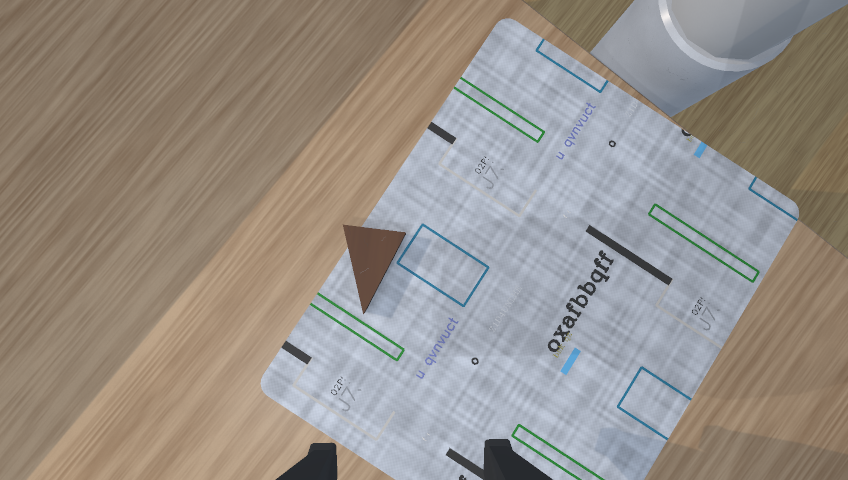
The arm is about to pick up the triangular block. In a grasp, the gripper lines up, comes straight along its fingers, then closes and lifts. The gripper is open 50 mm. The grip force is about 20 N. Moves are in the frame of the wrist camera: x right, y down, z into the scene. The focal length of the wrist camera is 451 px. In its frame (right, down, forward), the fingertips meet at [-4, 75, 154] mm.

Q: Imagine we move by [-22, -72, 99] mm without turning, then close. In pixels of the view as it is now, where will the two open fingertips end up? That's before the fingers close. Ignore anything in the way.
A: [332, 245] and [421, 244]

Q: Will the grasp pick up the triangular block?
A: No

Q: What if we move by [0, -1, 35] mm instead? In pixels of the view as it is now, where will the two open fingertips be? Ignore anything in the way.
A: [353, 417] and [472, 415]

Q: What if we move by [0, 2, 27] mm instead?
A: [350, 433] and [474, 431]

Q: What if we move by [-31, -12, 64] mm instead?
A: [298, 370] and [402, 368]

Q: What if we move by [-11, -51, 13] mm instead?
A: [315, 303] and [450, 301]

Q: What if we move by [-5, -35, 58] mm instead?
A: [350, 325] and [457, 324]
